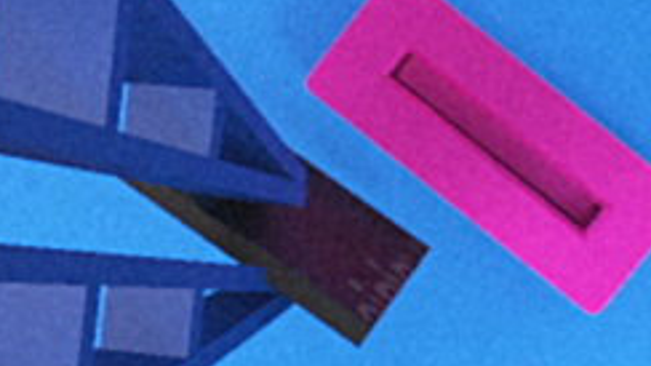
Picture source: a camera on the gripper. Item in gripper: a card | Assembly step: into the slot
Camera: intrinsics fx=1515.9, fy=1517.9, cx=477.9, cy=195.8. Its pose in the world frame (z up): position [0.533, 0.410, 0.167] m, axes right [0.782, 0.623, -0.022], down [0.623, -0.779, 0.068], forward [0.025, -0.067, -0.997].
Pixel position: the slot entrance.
(496, 141)

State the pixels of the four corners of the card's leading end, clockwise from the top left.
(233, 106), (431, 247), (419, 264), (221, 124)

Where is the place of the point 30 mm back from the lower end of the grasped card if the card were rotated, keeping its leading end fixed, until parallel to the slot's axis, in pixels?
(280, 209)

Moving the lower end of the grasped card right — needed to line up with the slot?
Yes

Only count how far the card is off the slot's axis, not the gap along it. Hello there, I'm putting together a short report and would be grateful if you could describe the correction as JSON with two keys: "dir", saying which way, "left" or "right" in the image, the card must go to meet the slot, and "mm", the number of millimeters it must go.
{"dir": "right", "mm": 16.8}

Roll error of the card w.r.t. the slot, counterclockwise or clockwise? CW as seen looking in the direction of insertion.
Counterclockwise

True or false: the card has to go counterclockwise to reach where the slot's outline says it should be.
False.

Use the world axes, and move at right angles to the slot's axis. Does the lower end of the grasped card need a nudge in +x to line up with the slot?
Yes

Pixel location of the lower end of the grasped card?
(326, 185)

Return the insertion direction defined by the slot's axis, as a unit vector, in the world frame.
[0.00, 0.00, -1.00]

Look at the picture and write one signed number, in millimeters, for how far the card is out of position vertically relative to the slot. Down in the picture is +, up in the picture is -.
+4.3 mm

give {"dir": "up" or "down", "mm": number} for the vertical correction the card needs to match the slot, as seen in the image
{"dir": "up", "mm": 4.3}

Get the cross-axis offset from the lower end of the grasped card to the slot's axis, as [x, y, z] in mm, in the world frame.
[10.4, 13.8, 0.0]

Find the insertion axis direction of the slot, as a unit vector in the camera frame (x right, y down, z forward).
[0.02, -0.07, 1.00]

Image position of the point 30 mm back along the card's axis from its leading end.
(246, 245)

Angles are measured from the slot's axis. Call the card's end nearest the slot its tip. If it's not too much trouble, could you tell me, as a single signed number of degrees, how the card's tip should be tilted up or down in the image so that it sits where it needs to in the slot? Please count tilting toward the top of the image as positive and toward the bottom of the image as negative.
-6°

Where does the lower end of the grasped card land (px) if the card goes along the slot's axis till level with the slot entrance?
(327, 185)

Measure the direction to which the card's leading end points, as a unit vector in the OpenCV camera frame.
[0.11, -0.16, 0.98]

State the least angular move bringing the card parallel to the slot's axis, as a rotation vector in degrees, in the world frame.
[-8, 1, 0]

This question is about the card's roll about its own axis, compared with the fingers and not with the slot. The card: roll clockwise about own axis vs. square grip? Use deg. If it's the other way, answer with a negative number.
30

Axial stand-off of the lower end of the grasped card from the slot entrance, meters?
Hard to tell from nearly end-on: about 0.0000 to 0.0070 m. A side view would settle it.

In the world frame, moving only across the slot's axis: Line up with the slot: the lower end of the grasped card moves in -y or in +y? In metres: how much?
+y, 0.0138 m
